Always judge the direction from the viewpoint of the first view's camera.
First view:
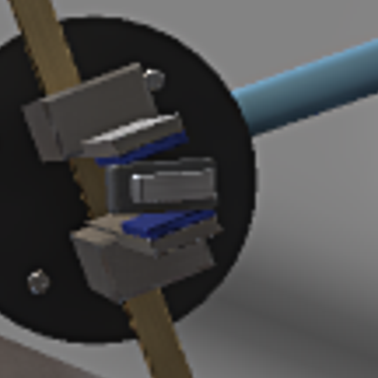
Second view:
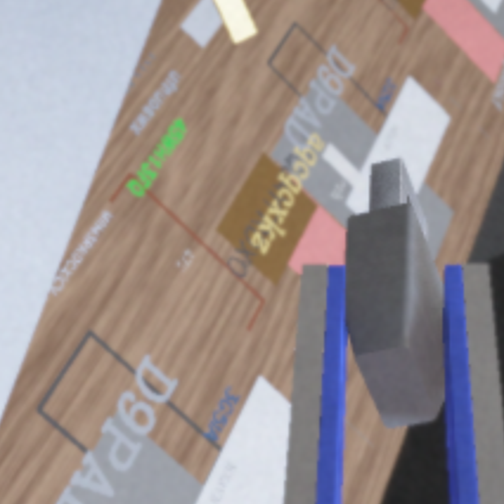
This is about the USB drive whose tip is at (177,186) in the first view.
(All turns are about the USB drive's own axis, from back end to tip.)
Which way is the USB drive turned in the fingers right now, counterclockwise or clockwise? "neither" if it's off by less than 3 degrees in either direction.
Clockwise

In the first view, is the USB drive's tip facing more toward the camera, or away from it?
Toward

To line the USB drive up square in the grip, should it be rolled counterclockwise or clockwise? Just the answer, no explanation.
Counterclockwise

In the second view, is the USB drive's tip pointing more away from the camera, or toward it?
Away
